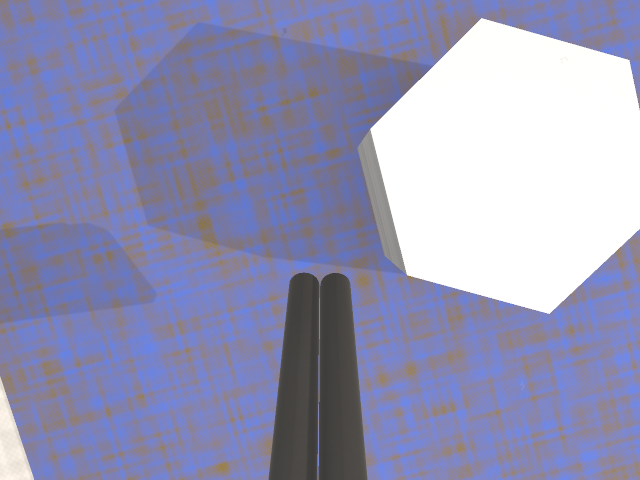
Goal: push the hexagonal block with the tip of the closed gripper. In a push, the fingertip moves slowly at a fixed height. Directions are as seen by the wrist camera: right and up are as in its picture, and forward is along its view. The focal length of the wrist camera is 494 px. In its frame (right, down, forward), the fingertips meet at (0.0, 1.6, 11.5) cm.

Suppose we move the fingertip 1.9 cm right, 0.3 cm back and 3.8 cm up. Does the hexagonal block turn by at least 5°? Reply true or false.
true

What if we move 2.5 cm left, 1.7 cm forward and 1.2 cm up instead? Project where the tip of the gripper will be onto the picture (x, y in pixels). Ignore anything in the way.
(224, 256)

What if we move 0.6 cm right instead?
(344, 310)

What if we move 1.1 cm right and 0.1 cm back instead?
(367, 311)

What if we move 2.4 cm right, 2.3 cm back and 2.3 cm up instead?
(448, 202)

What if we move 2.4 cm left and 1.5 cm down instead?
(217, 376)
